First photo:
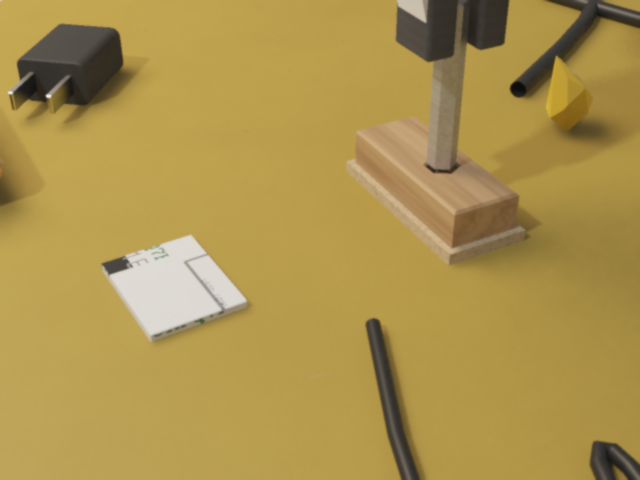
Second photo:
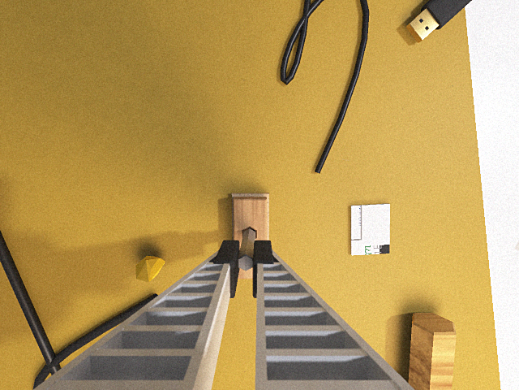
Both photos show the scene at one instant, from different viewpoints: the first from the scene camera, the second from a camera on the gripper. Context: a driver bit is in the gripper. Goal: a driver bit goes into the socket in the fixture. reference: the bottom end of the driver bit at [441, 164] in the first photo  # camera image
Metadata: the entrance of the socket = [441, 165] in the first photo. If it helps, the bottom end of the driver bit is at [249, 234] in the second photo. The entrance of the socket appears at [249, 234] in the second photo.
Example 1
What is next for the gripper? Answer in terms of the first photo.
It's lined up and straight, so push it straight in.
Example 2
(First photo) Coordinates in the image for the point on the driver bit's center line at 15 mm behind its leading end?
[445, 112]
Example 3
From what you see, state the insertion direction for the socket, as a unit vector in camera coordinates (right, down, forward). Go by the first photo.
[0.01, 0.83, 0.57]
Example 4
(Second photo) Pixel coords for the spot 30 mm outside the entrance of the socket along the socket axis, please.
[247, 251]
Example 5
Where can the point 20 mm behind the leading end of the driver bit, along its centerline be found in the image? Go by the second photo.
[248, 245]
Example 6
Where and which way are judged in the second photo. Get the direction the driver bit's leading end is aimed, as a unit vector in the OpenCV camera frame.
[0.00, -0.14, 0.99]
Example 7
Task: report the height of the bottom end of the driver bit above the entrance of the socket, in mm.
0
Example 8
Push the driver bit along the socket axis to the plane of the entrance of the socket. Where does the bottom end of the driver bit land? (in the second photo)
[249, 234]
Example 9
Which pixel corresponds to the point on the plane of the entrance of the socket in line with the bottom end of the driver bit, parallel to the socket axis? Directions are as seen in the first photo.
[441, 164]
